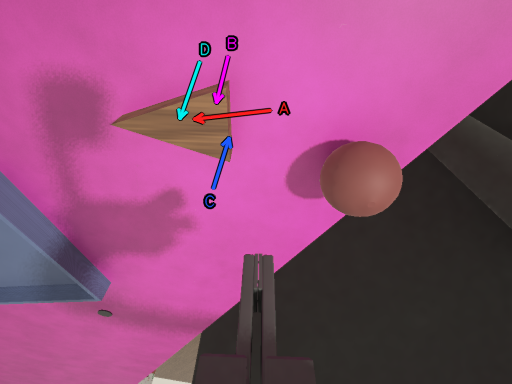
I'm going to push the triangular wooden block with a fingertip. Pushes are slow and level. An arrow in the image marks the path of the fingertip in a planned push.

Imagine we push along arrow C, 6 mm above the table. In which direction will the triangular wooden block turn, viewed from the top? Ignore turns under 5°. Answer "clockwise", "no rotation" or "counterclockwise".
counterclockwise
